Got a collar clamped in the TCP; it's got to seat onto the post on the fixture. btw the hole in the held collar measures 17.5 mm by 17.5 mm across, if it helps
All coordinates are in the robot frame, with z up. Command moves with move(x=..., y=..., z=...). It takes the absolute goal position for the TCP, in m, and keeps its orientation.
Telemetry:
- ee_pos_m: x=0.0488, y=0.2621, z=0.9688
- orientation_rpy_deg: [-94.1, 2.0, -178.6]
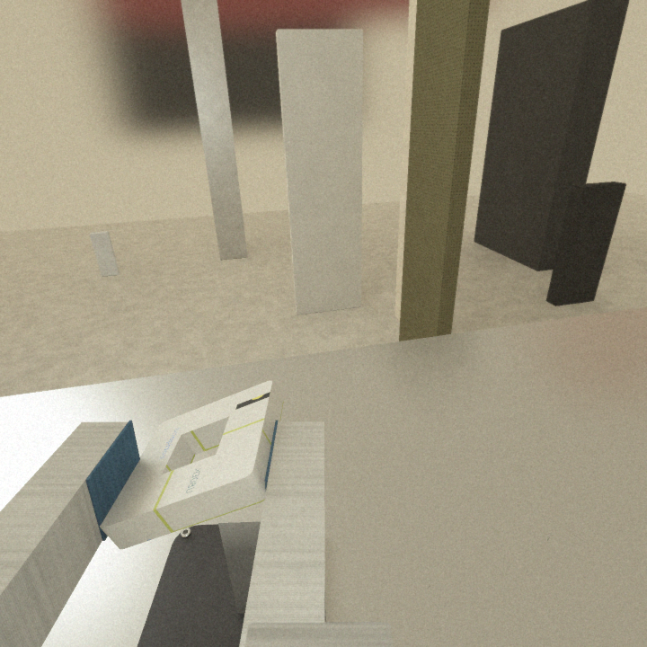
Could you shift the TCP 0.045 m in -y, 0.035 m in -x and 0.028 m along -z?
move(x=0.0138, y=0.2171, z=0.9408)
